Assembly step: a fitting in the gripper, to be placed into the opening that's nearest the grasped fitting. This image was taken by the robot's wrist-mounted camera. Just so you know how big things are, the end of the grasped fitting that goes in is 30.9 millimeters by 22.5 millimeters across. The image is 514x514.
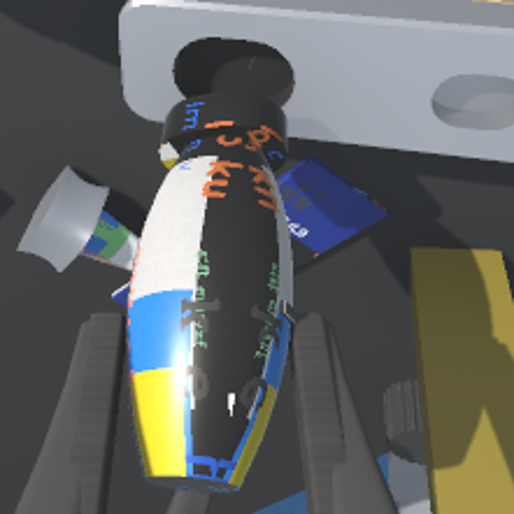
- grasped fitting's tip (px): (225,119)
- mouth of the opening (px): (232,77)
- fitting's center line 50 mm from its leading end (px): (205,333)
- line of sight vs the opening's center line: 36°
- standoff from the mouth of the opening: 9 mm
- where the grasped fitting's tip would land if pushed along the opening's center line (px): (230,98)
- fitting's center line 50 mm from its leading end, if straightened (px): (184,292)
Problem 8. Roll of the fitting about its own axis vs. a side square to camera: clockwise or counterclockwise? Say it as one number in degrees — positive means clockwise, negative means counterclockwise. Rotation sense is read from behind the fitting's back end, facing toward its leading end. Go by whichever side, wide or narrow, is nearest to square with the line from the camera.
-27
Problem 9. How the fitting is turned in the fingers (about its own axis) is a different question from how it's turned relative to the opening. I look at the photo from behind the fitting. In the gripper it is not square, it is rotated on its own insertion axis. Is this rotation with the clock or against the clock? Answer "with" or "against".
against
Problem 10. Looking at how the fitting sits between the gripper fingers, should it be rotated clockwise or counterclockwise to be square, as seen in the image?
Clockwise
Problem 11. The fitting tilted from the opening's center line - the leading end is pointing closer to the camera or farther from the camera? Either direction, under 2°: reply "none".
closer
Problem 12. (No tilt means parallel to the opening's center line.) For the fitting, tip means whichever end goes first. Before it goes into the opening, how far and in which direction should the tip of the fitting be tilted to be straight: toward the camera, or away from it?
15° away from the camera
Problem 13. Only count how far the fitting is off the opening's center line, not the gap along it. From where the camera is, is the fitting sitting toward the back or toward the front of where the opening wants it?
back
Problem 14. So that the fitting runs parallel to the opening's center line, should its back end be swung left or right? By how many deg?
left, 7°
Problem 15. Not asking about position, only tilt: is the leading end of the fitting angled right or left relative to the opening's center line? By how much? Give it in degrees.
left, 7°
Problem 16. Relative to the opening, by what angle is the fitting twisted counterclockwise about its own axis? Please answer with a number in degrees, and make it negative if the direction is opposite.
23
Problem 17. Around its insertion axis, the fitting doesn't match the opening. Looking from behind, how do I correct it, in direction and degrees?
Clockwise by 23°
